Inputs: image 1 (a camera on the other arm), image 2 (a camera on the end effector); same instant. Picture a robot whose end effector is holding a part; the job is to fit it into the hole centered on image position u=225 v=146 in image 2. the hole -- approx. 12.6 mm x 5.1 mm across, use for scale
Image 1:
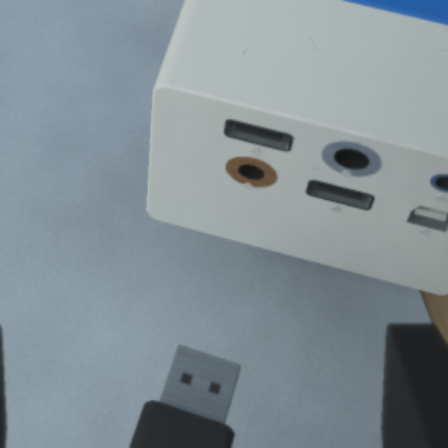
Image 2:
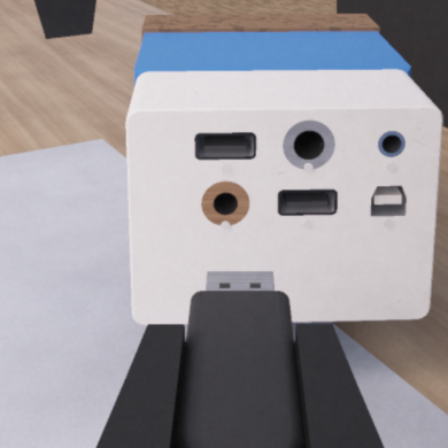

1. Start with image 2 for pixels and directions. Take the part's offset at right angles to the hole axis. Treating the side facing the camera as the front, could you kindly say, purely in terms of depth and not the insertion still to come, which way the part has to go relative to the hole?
Toward the front

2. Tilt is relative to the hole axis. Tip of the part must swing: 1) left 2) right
1
